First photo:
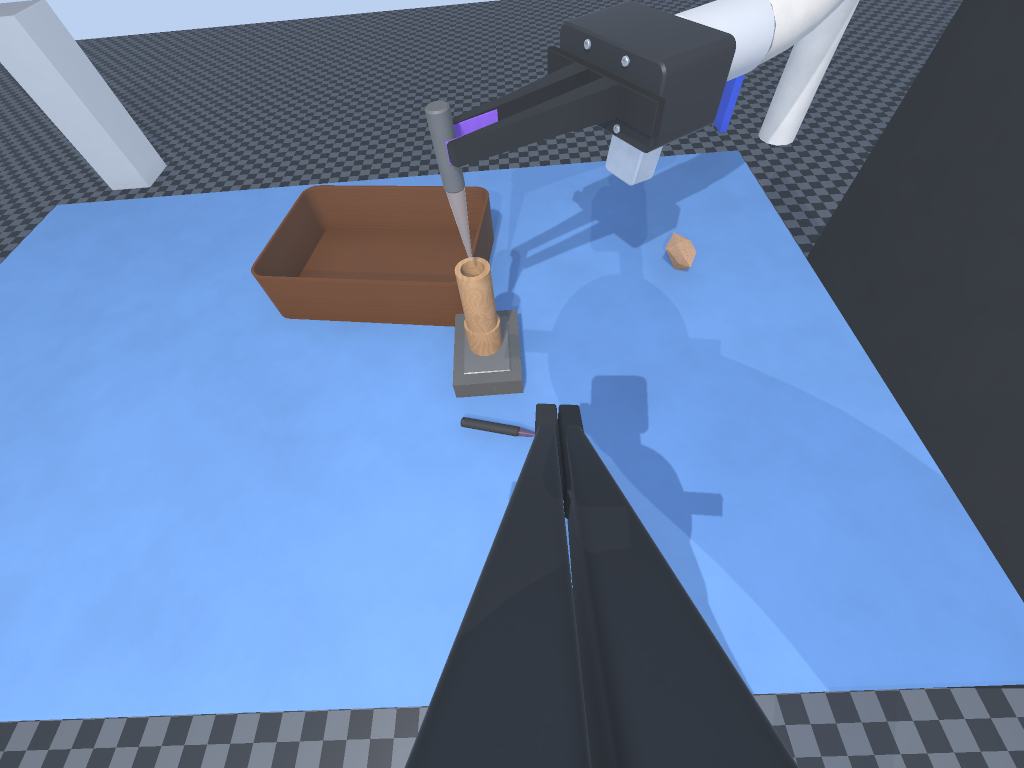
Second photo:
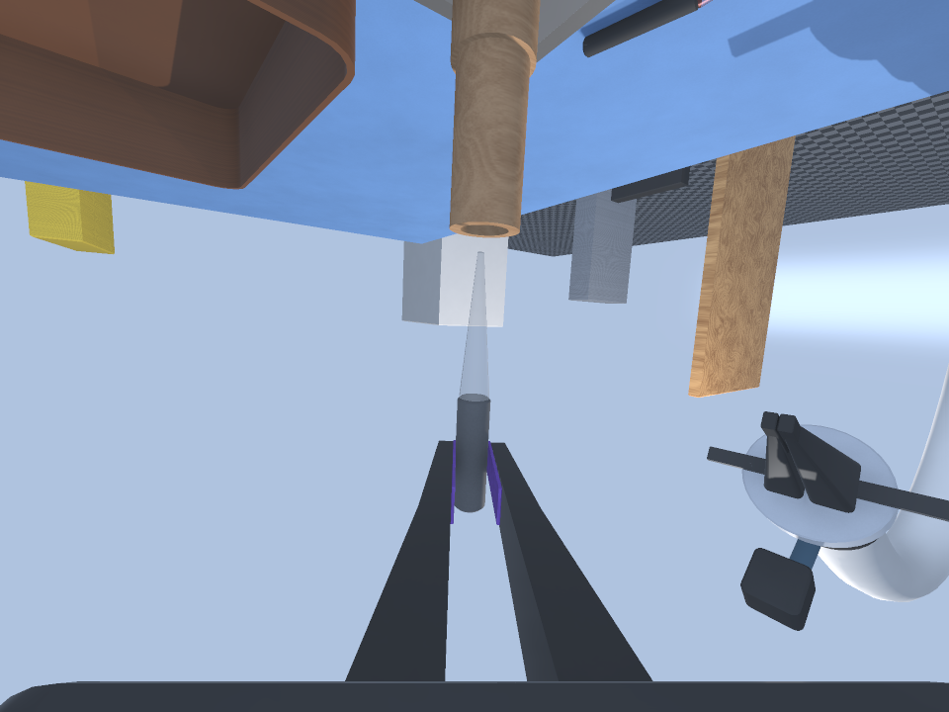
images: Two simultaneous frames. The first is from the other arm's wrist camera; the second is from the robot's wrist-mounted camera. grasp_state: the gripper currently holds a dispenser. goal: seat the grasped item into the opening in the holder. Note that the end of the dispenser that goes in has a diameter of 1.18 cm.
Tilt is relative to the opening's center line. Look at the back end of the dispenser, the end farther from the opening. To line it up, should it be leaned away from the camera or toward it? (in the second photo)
Toward it

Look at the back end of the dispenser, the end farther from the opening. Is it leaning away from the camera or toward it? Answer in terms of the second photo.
Away

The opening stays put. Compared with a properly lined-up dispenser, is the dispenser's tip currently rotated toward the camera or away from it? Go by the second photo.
The tip is rotated 2° toward the camera.

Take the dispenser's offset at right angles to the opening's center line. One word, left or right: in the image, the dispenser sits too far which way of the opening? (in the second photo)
left

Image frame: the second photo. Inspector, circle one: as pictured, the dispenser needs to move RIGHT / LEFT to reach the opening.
Right

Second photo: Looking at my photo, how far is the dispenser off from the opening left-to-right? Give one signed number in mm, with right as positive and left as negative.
-0.9 mm
